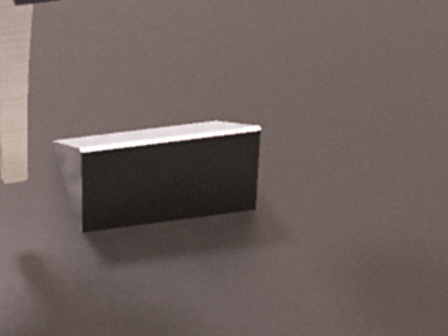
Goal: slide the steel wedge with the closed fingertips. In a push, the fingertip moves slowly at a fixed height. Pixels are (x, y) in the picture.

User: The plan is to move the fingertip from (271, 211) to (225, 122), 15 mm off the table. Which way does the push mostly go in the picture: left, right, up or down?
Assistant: up

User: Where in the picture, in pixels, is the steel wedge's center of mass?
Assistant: (157, 162)

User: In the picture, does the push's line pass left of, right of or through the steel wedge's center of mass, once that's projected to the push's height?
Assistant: Right of it

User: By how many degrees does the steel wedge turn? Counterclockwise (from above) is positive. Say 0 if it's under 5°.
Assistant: 42
